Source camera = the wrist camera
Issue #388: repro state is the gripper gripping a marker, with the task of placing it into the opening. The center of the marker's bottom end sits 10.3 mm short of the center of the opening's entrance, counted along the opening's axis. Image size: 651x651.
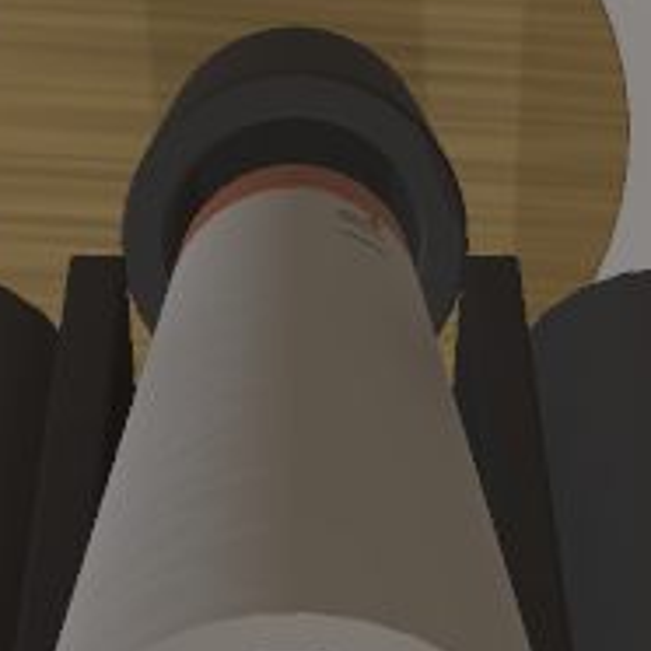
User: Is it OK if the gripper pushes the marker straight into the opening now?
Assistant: Yes. It's lined up and straight, so push it straight in.
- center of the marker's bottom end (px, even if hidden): (294, 277)
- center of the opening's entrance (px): (294, 242)
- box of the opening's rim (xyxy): [169, 118, 420, 364]
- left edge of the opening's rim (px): (169, 242)
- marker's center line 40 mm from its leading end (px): (293, 533)
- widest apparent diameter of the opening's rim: 251 px
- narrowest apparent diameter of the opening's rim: 245 px
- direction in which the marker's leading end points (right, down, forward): [0.00, -0.14, 0.99]
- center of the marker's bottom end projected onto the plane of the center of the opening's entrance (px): (294, 241)
